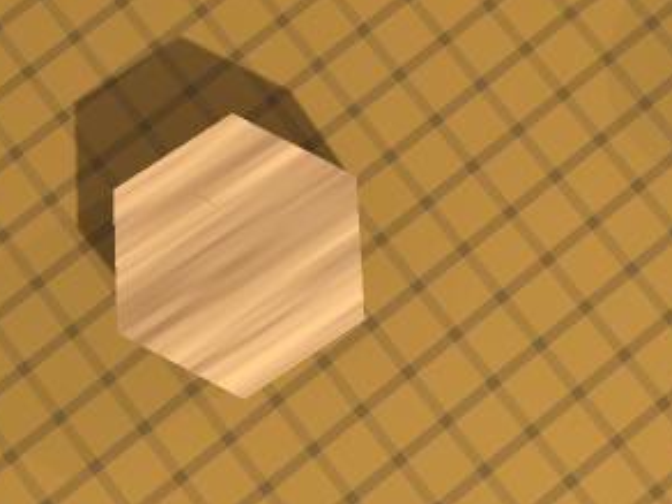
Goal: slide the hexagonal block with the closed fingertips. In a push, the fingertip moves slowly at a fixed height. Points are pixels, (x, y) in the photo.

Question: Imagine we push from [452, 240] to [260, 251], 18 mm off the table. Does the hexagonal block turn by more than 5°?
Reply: No.
